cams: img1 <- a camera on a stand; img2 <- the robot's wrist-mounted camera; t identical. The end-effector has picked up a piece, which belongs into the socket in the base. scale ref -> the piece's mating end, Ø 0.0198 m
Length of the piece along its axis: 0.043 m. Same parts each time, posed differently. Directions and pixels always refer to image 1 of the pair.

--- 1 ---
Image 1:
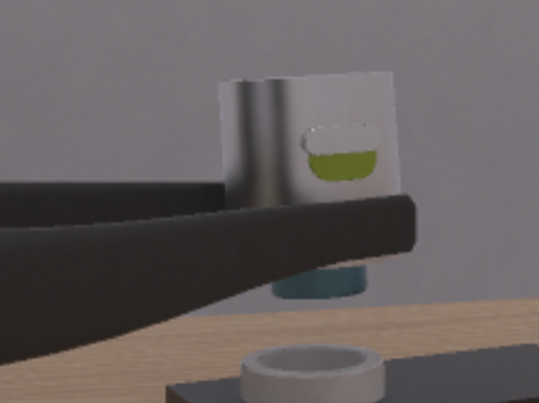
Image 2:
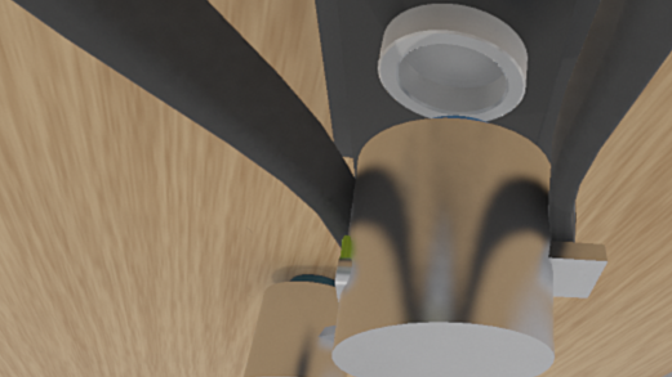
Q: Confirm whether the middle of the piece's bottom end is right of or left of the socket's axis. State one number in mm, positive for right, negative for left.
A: 2

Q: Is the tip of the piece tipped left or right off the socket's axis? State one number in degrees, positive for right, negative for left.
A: 1.7

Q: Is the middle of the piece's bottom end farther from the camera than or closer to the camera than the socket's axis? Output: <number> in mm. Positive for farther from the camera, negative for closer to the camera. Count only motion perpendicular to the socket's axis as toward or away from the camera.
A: 4

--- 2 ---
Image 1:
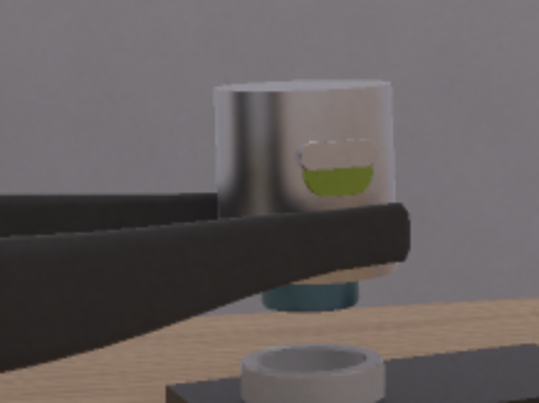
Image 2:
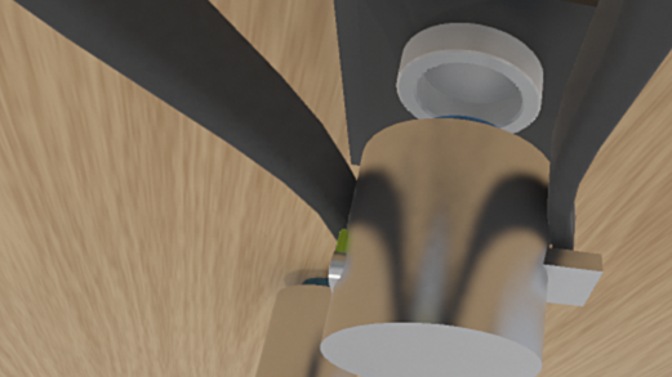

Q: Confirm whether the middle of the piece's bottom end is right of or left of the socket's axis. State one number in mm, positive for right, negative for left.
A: 0

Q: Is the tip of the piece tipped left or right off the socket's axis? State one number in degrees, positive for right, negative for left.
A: 0.0

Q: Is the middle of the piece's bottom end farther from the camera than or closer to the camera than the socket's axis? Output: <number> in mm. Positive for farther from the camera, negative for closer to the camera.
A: 0

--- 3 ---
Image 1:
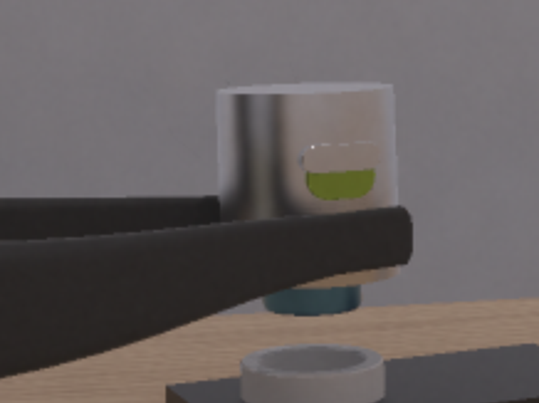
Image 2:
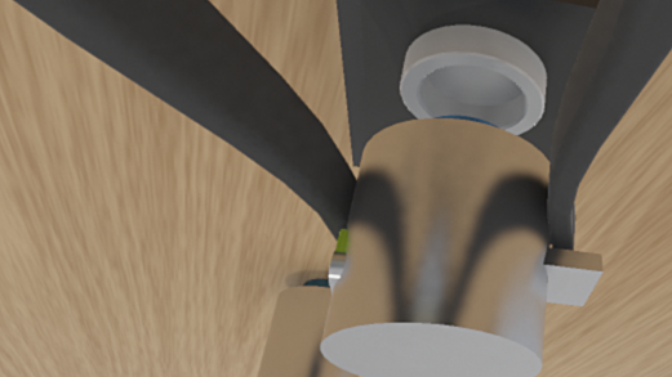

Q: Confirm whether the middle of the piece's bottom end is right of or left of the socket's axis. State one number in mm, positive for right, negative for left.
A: 1

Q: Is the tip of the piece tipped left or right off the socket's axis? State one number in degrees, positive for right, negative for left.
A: 0.0

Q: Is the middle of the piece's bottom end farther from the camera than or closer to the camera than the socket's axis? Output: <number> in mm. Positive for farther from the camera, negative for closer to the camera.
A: 0

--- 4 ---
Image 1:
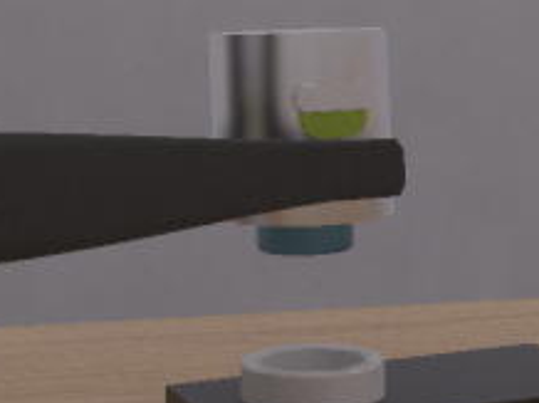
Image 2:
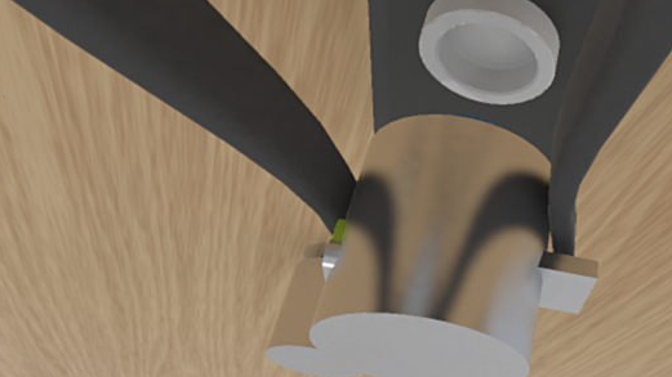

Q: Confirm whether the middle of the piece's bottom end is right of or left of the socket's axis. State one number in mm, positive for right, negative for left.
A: 0

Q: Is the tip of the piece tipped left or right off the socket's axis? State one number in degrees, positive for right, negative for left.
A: 0.0

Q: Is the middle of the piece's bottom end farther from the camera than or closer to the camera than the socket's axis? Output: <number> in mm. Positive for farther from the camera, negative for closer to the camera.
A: 0
